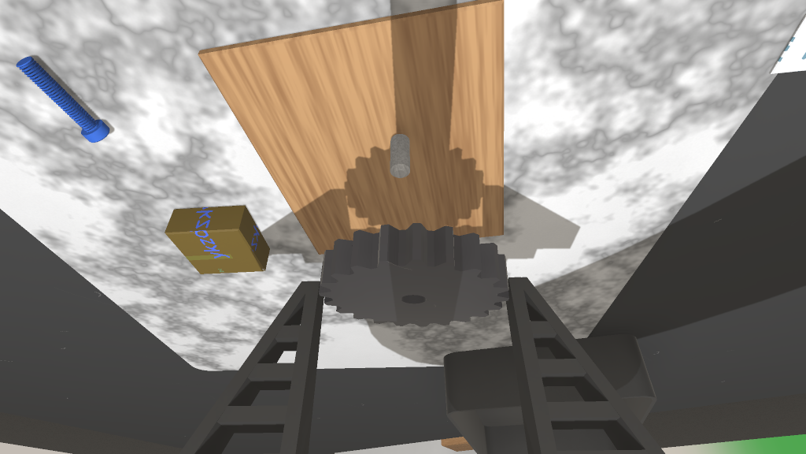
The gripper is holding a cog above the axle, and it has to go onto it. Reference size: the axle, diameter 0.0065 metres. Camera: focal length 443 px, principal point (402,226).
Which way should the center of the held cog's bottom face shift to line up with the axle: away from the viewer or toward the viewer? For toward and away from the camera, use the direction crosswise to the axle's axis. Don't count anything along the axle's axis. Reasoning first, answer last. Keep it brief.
Leading end at (413,267), axle at (400,174)
Gap along the axis ≈ 34.0 mm
Pushed straight on, it lands at (412,178)
Its miss has a component of 4.6 px away from the viewer
Scale that way ≈ 2.13 px/mm
Offset = 4.6 / 2.13 = 2.2 mm
Answer: toward
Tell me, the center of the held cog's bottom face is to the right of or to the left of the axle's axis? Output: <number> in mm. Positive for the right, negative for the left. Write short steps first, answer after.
Leading end at (413,267), axle at (400,174)
Gap along the axis ≈ 34.0 mm
Pushed straight on, it lands at (412,178)
Its miss has a component of 11.9 px to the right
Scale that way ≈ 3.08 px/mm
Offset = 11.9 / 3.08 = 3.9 mm
Answer: 3.9
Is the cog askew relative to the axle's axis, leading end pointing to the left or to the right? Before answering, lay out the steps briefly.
Leading end at (413,267)
10 mm back along its center line: (413,302)
If it were straight, that would be at (414,299)
The difference has a component of 1.1 px to the left
At about 3.73 px/mm, that's 1.1 / 3.73 = 0.3 mm
Its tail end leans asin(0.3 / 10) = 2° that way, so its leading end points to the right
Answer: right
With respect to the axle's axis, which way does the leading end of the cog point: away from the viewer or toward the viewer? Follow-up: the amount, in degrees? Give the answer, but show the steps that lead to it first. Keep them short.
Leading end at (413,267)
10 mm back along its center line: (413,302)
If it were straight, that would be at (414,299)
The difference has a component of 2.4 px away from the viewer
At about 1.74 px/mm, that's 2.4 / 1.74 = 1.4 mm
Its tail end leans asin(1.4 / 10) = 8° that way, so its leading end points toward the viewer
Answer: toward, 8°
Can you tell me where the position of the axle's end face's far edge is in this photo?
(400,178)
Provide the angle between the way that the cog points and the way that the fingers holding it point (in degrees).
8°
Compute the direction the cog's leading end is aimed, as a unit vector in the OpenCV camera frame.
[0.02, -0.87, 0.49]
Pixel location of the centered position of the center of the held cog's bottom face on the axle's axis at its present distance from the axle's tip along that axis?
(400,263)
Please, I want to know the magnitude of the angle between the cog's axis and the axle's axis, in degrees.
8°
